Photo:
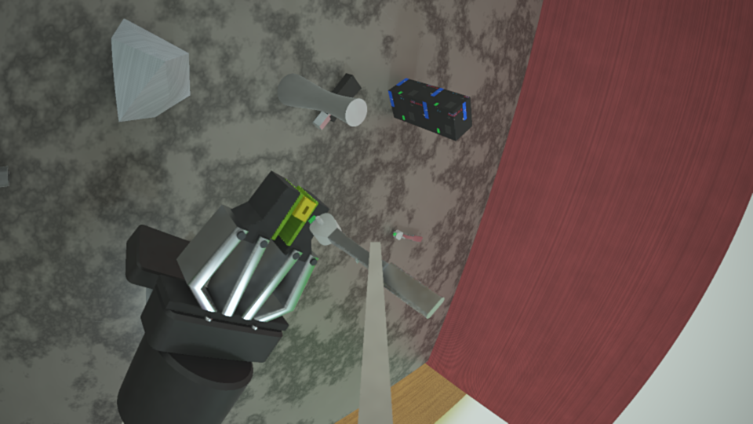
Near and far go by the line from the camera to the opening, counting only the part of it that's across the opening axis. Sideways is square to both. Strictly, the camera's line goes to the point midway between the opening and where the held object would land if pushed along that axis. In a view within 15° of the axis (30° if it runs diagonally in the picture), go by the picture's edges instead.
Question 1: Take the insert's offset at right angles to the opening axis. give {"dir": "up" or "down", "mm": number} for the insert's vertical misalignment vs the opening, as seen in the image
{"dir": "down", "mm": 1.8}
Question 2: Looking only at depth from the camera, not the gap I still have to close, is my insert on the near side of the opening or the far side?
It's on the near side.
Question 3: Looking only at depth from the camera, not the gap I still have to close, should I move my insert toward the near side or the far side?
Toward the far side.
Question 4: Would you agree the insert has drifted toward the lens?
Yes
